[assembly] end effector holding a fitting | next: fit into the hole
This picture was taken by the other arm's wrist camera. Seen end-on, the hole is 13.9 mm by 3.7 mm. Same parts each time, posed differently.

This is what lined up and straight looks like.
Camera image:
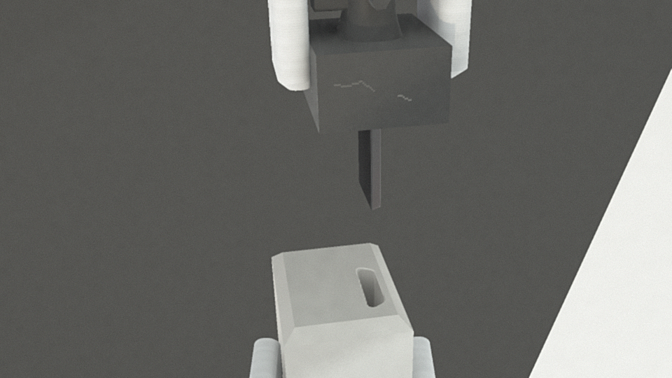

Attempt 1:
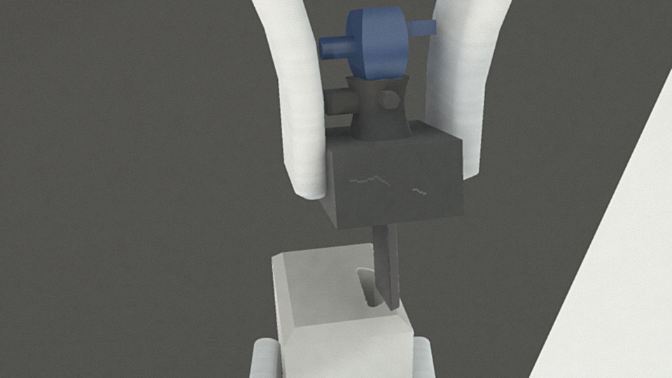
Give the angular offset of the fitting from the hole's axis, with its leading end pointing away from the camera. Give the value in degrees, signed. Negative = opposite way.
-12
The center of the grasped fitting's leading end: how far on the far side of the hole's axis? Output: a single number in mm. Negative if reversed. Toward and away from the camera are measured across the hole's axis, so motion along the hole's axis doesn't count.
-10.0
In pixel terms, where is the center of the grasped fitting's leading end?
(387, 297)

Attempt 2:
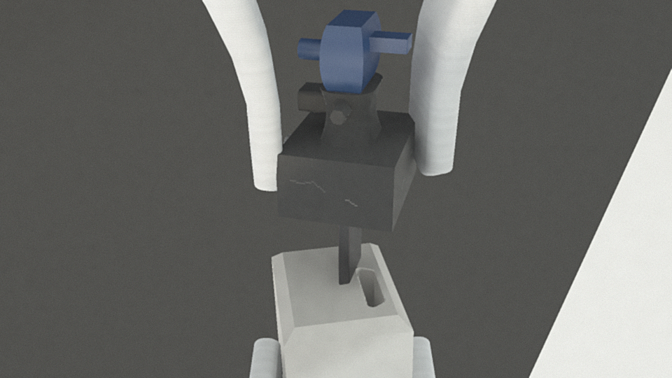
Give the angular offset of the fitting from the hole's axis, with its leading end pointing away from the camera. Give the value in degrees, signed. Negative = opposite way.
2
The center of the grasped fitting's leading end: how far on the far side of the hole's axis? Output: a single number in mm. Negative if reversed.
4.4
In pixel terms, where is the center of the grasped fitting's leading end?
(350, 269)

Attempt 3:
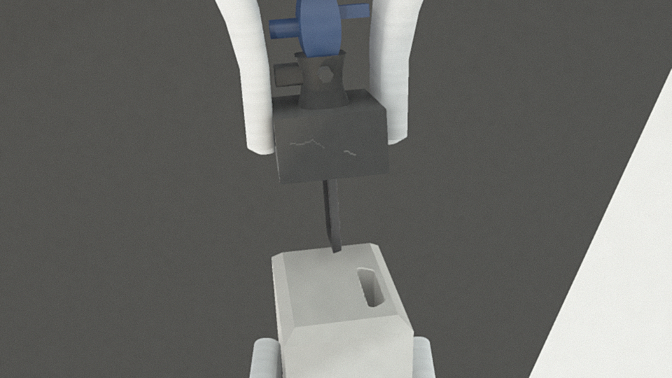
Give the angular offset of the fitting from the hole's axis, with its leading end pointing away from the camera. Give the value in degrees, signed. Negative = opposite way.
-8
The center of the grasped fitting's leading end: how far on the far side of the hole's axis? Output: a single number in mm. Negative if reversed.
12.8
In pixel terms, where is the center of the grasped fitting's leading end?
(334, 242)

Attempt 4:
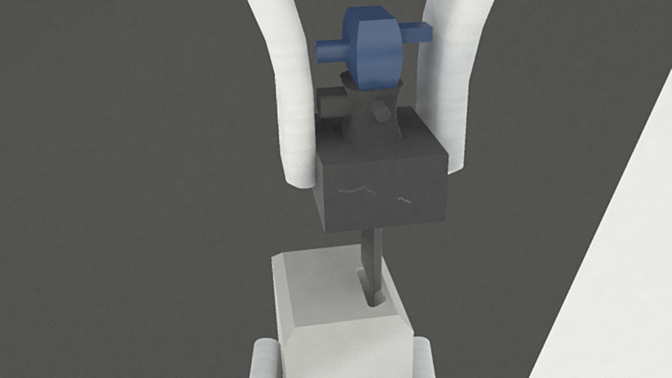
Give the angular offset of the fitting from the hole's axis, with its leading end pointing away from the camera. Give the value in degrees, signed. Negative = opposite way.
0
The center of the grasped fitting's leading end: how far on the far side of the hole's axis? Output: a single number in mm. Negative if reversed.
-0.3
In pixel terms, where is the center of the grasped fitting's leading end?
(371, 276)

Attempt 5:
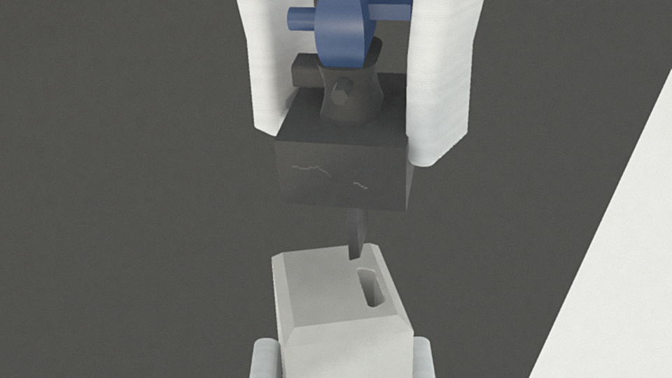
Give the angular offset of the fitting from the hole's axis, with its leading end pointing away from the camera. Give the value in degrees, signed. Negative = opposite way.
10
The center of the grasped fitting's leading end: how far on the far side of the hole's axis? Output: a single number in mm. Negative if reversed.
1.8
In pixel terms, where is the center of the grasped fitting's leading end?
(359, 240)
